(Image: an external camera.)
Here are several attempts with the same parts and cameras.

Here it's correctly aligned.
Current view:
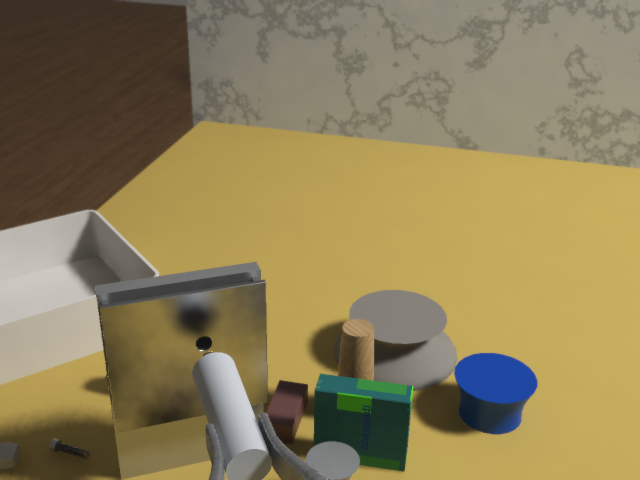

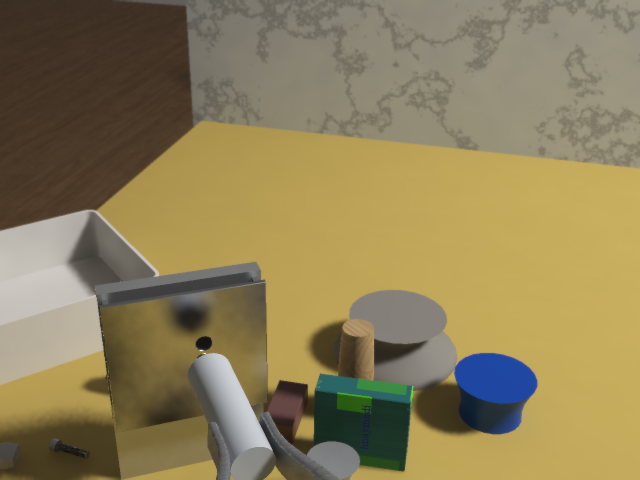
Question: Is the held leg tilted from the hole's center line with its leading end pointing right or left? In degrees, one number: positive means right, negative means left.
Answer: -3
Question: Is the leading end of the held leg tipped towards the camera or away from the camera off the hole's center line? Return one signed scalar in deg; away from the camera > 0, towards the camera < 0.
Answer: 0

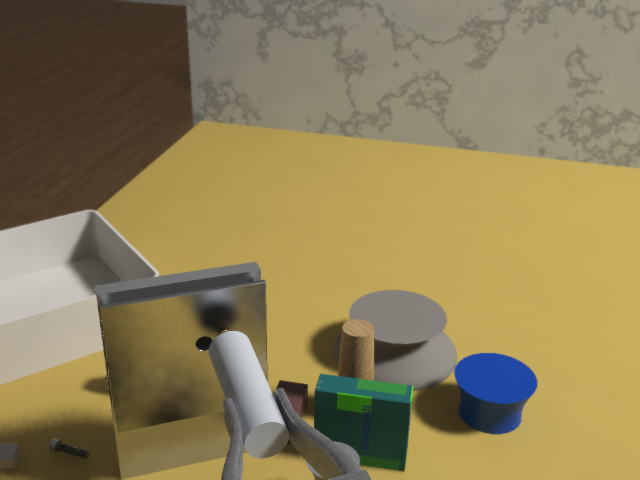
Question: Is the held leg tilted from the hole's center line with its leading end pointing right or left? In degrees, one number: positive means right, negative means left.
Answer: 0
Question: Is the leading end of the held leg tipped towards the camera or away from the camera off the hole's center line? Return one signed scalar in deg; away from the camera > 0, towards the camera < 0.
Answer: 0

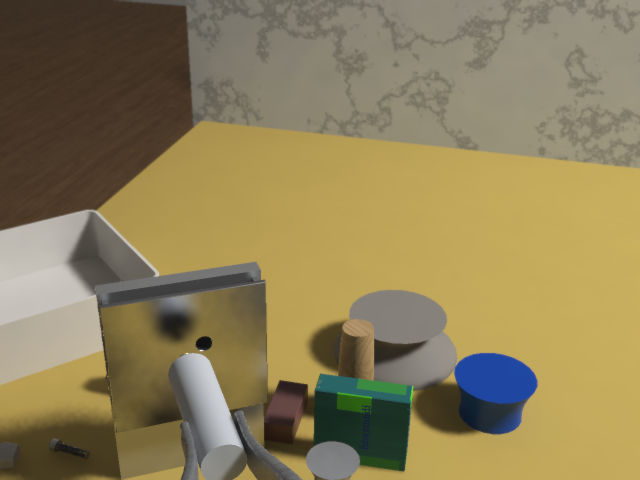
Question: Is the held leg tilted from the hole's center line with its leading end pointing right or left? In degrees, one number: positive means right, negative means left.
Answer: -1
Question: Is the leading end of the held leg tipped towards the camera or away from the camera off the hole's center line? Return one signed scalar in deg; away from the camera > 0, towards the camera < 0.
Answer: 2

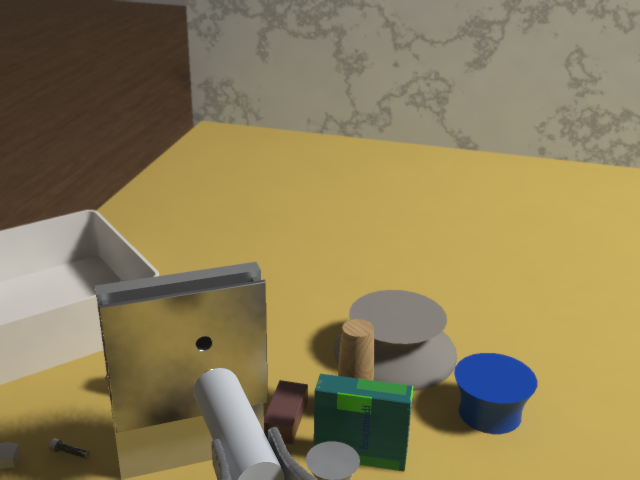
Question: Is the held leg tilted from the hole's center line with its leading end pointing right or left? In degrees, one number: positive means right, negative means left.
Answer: -3
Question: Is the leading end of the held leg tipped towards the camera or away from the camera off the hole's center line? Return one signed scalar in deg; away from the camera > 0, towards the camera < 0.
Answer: 4

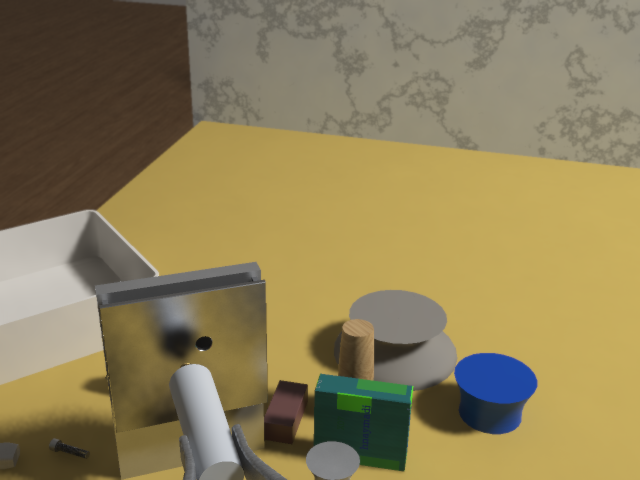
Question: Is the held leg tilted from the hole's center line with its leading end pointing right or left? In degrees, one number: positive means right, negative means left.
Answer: 0
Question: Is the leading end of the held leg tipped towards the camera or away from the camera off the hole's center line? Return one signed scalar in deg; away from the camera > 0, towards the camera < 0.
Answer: 0

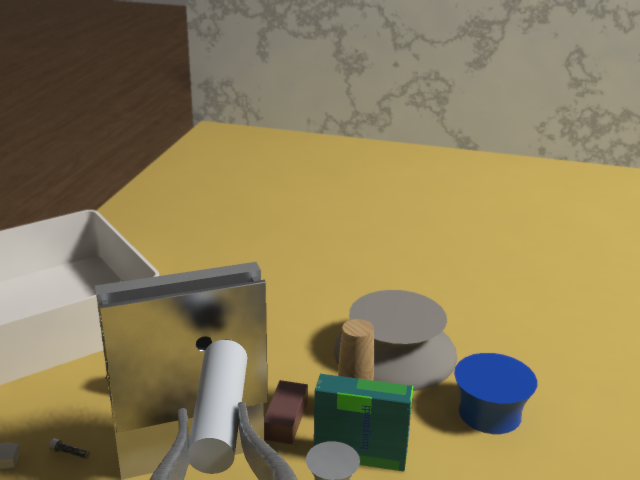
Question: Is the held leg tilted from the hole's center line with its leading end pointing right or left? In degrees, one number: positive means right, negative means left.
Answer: 17
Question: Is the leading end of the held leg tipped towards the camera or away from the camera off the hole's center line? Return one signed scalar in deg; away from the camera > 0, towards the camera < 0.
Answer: 5

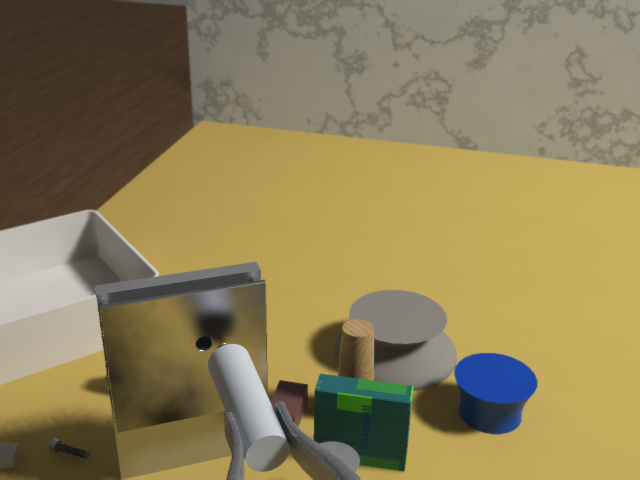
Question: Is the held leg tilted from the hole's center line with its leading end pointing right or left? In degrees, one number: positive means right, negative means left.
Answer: -1
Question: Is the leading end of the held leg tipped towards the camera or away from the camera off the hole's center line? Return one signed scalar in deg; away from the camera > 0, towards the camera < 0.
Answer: 0
